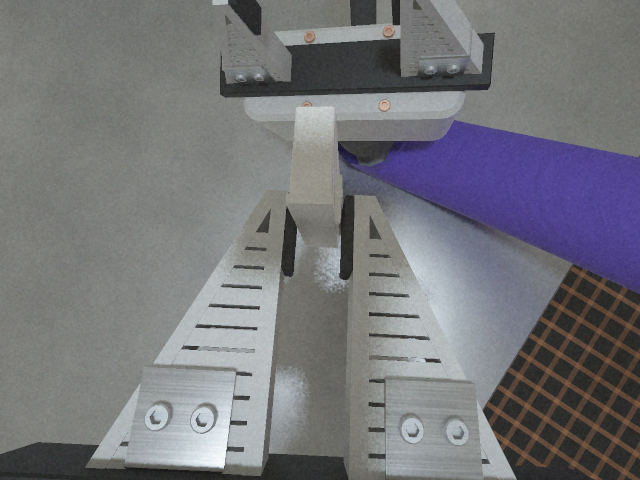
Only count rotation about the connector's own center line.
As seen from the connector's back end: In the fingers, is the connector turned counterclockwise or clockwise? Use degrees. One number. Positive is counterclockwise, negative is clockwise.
6
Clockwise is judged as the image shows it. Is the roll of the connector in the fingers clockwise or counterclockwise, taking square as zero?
counterclockwise
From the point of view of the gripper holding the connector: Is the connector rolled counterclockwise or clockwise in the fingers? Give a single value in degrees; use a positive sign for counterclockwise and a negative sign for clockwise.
6
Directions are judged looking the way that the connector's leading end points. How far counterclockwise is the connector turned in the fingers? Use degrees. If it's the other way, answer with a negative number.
6
